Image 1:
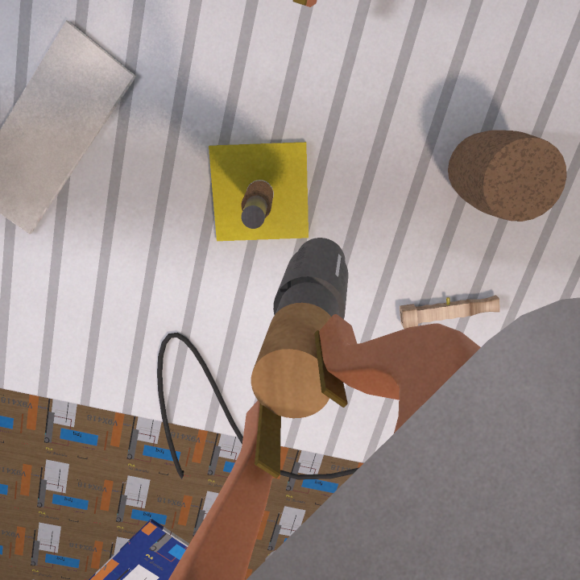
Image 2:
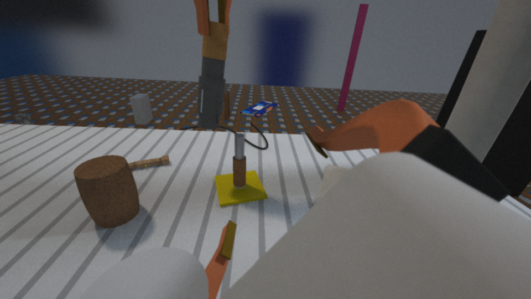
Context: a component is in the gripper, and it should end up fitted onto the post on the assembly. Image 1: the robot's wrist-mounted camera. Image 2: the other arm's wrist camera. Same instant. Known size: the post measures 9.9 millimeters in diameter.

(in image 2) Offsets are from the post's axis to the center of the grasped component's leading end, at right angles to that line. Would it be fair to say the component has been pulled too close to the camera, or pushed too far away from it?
pushed
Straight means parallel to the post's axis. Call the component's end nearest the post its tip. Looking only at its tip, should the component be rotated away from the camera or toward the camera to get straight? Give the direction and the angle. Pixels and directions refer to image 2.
Away from the camera, 4.8°
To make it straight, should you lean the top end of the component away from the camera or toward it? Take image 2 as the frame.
toward
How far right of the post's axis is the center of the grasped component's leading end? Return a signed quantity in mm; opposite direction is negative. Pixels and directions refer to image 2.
-30.0
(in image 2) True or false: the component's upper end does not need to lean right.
true
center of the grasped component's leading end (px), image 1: (320, 261)
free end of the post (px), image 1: (253, 217)
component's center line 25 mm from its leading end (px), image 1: (315, 283)
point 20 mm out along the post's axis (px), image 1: (249, 227)
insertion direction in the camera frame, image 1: [-0.01, -0.34, 0.94]
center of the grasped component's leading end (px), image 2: (208, 126)
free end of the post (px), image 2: (239, 135)
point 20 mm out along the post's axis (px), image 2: (239, 116)
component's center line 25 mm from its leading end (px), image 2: (210, 101)
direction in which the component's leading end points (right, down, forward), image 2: [-0.17, 0.91, 0.37]
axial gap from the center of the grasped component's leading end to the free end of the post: 4.0 mm
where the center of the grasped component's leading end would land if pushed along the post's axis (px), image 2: (209, 129)
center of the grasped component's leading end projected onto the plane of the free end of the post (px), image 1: (319, 258)
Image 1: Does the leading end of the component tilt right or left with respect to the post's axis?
right
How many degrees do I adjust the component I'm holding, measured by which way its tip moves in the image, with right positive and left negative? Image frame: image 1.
-8.2°
